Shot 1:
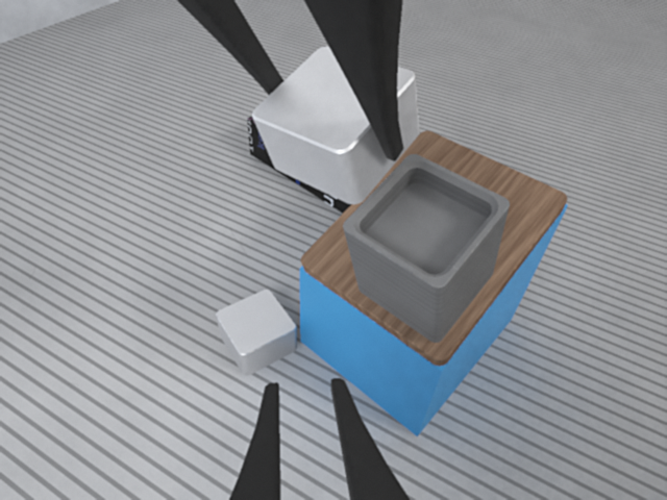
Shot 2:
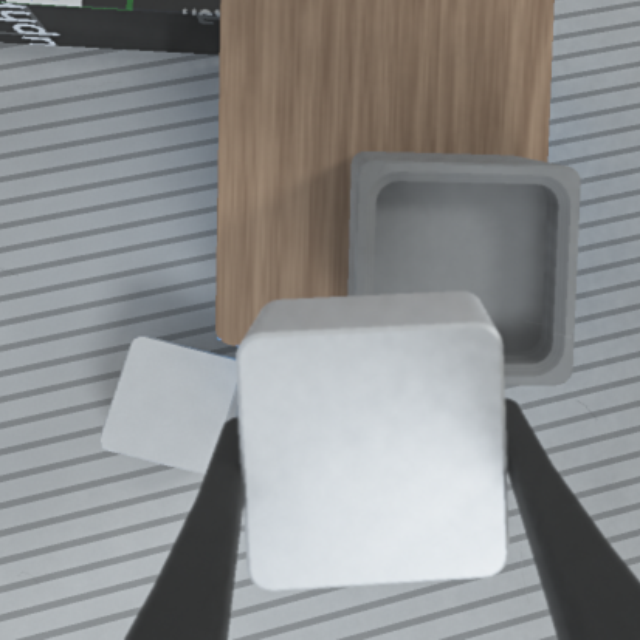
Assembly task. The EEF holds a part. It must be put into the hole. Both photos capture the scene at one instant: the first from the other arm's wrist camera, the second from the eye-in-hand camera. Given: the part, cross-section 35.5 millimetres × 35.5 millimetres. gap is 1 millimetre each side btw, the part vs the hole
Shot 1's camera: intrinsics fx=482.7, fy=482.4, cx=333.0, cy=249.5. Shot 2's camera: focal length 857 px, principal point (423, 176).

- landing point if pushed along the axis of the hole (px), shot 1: (358, 215)
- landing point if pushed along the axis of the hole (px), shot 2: (366, 345)
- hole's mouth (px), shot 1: (424, 214)
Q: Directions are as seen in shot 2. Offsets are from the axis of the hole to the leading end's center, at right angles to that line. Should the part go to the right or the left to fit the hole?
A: It should go to the right.
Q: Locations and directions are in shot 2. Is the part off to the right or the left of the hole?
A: It's off to the left.
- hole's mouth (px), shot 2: (467, 275)
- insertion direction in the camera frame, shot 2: [-0.11, -0.07, 0.99]
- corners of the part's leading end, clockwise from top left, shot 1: (336, 101), (421, 131), (357, 207), (272, 166)
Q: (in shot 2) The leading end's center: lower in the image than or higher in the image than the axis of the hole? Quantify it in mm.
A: lower, 13.7 mm
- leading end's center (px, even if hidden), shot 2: (375, 404)
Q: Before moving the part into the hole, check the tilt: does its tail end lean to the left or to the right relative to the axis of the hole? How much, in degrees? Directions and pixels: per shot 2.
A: left, 3°
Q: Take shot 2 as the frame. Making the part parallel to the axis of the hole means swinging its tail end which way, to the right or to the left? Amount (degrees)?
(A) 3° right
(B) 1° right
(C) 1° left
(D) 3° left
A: A
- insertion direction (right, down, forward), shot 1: [0.16, 0.52, 0.84]
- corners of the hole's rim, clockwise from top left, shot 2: (377, 181), (561, 185), (554, 366), (372, 366)
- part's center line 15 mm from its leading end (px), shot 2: (374, 439)
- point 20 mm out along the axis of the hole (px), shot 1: (424, 179)
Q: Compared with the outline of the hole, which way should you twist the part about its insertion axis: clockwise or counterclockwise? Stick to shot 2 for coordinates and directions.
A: Twist it clockwise.
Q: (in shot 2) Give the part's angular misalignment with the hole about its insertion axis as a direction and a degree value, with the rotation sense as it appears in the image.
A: anticlockwise 4 deg
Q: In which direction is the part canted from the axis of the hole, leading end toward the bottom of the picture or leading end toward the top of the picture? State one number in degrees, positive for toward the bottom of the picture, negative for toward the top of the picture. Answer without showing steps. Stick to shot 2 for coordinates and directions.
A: 0
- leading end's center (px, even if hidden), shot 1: (345, 149)
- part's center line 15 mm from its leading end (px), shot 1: (336, 112)
